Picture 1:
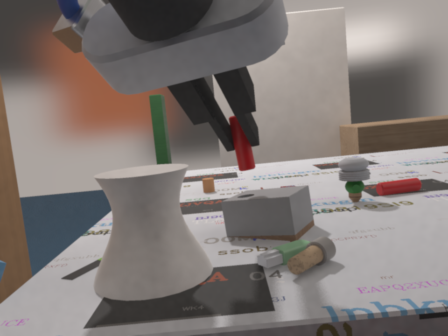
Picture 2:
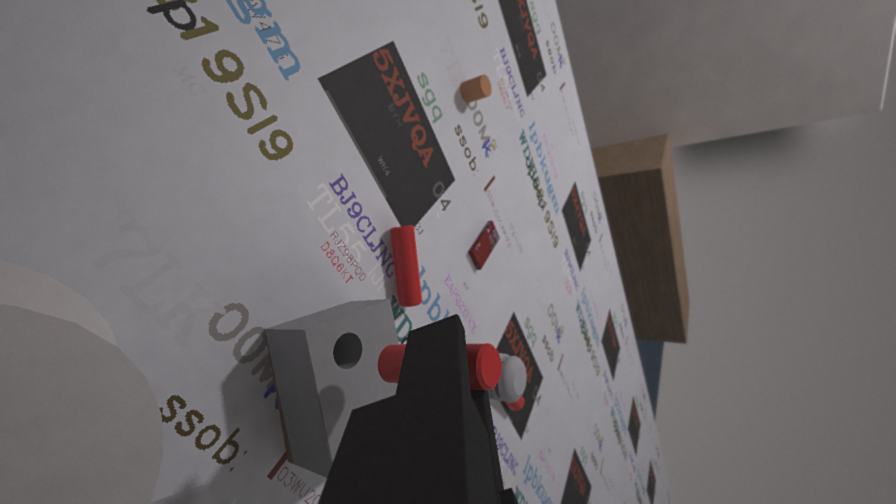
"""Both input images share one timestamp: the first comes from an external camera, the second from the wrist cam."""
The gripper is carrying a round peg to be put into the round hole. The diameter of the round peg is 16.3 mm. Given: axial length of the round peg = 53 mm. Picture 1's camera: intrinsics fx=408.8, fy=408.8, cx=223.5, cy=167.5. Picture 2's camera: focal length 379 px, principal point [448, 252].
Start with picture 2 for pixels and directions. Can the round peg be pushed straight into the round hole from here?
No. Swing the round peg's rear end 2° down in the image, pivoting on its leading end. Shift the round peg 4 mm up in the image and 4 mm towards the camera. Then slide it straight in.
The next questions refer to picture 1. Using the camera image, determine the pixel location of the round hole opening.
[245, 195]
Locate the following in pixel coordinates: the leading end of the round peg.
[247, 169]
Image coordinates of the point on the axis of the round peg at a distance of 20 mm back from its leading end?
[243, 149]
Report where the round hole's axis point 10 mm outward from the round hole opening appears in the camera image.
[244, 185]
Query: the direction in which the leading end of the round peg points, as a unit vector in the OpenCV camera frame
[0.20, 0.98, 0.06]
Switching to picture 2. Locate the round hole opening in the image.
[348, 350]
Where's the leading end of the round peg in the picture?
[389, 363]
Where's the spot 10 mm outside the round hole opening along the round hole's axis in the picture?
[361, 351]
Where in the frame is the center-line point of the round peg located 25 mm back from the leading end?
[432, 364]
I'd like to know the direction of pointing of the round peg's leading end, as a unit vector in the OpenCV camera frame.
[-0.78, 0.16, 0.61]
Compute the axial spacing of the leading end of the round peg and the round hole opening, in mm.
25
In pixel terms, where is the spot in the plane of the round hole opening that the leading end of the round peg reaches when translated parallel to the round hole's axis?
[353, 359]
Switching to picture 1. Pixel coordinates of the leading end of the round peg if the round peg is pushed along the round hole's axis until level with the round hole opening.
[251, 195]
